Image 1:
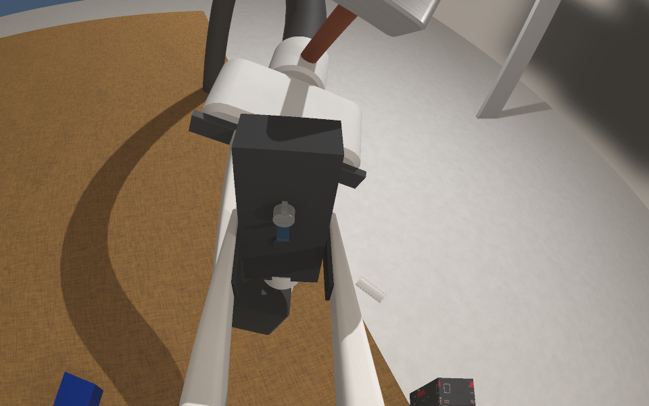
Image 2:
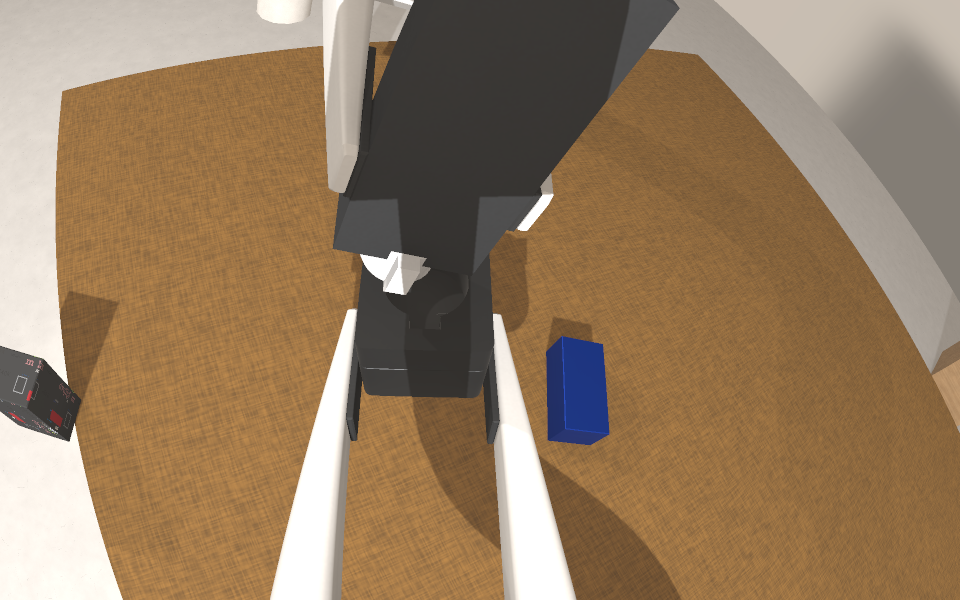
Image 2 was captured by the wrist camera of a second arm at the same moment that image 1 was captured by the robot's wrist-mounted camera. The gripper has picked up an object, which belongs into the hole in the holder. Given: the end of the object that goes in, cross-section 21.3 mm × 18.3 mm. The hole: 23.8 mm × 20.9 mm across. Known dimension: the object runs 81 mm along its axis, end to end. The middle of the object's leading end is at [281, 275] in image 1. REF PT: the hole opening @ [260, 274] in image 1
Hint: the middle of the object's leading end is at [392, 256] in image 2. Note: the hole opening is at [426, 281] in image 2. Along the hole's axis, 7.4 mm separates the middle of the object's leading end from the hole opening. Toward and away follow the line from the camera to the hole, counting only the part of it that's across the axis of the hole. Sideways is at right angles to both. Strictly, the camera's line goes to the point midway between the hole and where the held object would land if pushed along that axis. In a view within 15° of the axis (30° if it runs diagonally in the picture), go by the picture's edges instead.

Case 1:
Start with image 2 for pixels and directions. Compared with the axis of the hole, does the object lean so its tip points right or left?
Left
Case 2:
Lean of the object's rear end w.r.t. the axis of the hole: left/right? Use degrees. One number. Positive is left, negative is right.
-18
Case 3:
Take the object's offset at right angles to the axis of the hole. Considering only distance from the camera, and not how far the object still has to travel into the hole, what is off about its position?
It is too far from the camera
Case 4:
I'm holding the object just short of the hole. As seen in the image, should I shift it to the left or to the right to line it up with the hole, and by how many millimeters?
To the right, 8.1 mm
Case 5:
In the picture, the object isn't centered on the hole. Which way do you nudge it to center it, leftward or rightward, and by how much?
Rightward, 8.1 mm
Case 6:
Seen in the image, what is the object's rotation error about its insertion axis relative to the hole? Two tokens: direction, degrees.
anticlockwise 3
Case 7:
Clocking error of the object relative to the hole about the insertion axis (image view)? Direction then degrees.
CCW 3 deg
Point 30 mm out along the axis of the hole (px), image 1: [281, 241]
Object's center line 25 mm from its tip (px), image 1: [282, 243]
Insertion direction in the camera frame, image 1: [-0.42, 0.60, 0.68]
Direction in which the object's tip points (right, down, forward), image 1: [-0.12, 0.66, 0.74]
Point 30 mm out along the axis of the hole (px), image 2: [431, 194]
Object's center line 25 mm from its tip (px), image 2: [430, 185]
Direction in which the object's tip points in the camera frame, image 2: [-0.42, 0.50, 0.76]
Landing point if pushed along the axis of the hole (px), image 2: [393, 274]
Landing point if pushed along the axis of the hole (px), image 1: [276, 281]
